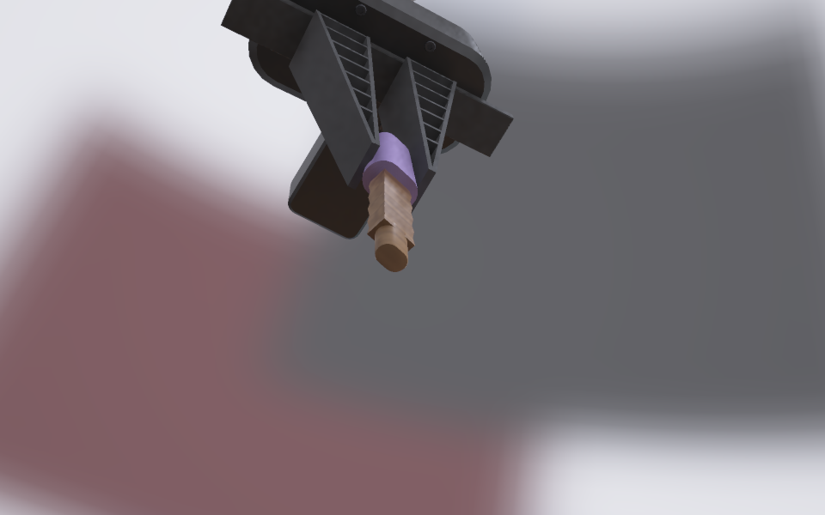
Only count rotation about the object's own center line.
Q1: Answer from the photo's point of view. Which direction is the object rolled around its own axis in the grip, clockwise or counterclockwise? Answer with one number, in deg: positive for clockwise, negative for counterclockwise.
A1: 16.6

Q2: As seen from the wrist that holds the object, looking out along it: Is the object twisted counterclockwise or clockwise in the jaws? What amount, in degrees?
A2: Counterclockwise, 16.6 degrees
